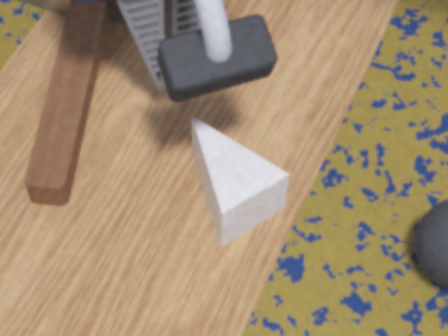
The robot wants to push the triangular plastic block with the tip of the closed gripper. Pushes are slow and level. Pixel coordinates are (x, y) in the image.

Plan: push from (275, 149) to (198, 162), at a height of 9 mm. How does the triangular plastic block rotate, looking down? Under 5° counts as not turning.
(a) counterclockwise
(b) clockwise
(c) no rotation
a
